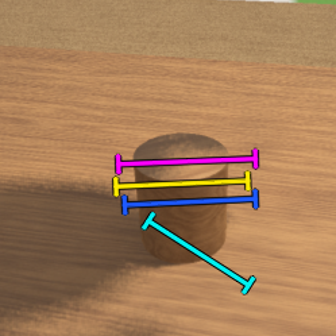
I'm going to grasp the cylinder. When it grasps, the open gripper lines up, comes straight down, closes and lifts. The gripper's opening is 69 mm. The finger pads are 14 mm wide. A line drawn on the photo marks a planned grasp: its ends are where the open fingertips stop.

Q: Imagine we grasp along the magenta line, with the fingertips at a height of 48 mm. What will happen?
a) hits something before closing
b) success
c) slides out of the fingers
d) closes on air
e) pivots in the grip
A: b
